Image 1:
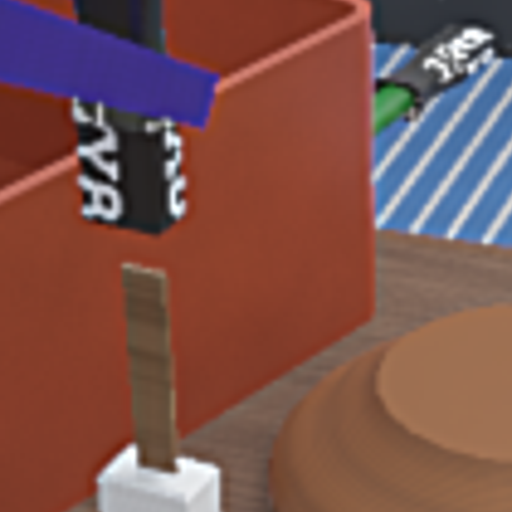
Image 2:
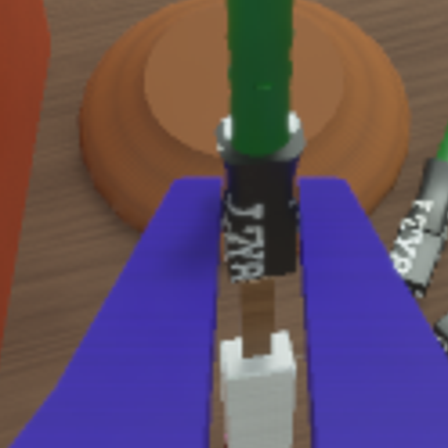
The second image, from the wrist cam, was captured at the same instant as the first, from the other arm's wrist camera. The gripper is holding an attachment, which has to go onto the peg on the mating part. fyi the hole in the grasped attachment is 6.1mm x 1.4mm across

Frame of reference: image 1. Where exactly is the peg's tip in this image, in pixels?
(144,269)
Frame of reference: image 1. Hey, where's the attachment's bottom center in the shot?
(133,219)
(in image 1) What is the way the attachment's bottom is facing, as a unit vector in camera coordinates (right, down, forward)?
[0.04, 0.86, 0.51]
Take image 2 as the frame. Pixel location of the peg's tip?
(257,277)
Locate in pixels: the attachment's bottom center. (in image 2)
(260,263)
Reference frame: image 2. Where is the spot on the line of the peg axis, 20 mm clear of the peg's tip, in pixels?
(256,211)
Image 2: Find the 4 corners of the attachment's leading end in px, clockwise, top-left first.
(224,252), (289,243), (296,274), (230,284)
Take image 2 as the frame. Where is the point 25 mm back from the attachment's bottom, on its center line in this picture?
(260,173)
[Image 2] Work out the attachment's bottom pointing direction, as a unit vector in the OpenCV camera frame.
[0.00, 0.54, 0.84]
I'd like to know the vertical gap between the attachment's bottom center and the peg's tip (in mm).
7.5
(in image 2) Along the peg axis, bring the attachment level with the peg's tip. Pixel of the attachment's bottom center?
(260,286)
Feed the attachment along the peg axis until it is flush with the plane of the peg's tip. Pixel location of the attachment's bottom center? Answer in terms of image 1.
(138,276)
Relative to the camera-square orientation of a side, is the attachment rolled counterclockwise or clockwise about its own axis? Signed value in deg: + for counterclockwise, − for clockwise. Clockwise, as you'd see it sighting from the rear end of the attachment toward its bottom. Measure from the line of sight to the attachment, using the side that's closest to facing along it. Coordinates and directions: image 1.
-33
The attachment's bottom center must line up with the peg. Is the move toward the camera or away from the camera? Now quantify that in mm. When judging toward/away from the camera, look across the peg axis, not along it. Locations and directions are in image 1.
1.6 mm away
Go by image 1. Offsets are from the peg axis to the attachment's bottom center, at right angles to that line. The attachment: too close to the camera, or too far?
Too close
